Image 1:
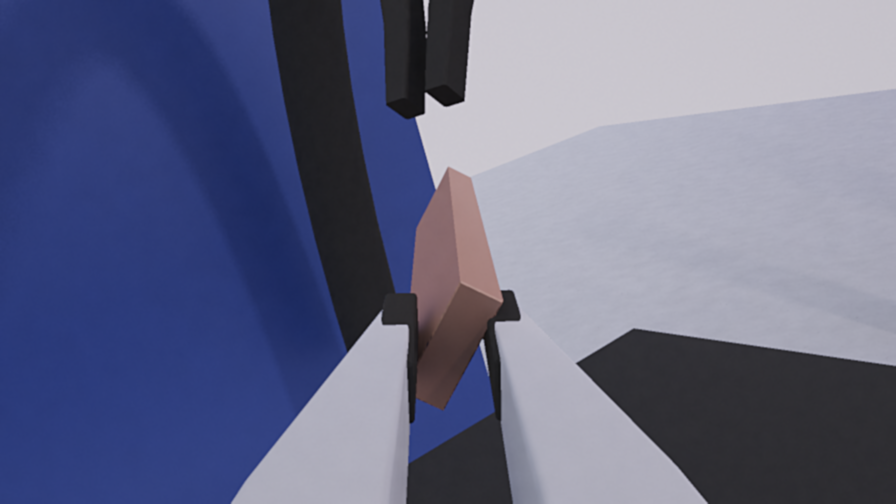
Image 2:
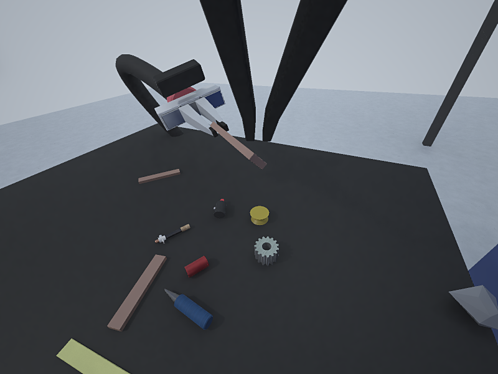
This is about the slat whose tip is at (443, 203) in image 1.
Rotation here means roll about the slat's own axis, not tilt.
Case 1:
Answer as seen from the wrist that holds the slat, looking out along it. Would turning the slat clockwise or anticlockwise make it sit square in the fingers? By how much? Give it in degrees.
anticlockwise, 28°
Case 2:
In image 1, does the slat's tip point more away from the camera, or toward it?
away
